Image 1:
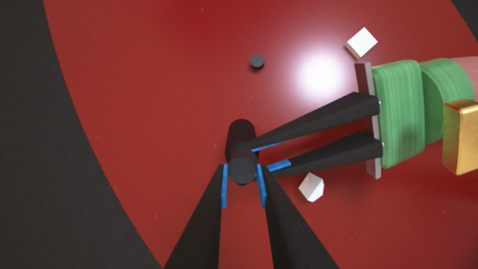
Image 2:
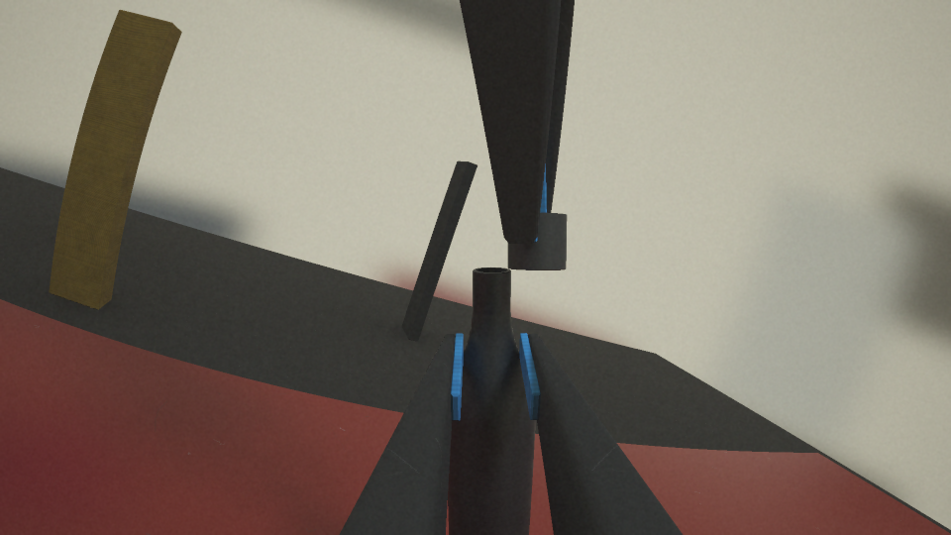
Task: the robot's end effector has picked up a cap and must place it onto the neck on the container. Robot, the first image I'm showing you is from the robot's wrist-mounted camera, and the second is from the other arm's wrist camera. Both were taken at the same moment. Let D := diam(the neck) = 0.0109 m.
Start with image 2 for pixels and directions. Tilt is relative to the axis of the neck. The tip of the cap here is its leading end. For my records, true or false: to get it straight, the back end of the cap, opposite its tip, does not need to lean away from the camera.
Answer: True
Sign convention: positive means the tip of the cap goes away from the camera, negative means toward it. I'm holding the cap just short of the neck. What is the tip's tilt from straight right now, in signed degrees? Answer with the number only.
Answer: -6
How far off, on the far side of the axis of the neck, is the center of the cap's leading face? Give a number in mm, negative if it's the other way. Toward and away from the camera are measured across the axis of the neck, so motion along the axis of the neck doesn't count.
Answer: -3
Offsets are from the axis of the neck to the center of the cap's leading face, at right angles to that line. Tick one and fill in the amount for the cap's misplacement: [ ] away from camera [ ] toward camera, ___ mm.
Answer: Toward camera, 3 mm
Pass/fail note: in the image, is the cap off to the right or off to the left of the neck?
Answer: Off to the right
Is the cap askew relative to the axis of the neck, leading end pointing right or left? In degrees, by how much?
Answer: 0°
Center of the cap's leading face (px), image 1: (243, 160)
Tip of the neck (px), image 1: (242, 178)
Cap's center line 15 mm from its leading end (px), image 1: (241, 171)
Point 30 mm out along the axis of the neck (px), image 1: (242, 204)
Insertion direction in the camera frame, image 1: [0.00, -0.29, 0.96]
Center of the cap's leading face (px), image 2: (536, 268)
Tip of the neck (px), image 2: (491, 270)
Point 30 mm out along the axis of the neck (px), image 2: (492, 162)
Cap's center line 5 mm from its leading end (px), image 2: (537, 250)
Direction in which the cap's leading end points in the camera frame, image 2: [-0.01, 1.00, 0.05]
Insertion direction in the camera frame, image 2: [0.00, 0.99, 0.15]
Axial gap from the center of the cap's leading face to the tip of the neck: 1 mm
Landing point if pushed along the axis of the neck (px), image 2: (536, 272)
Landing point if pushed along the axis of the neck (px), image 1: (243, 159)
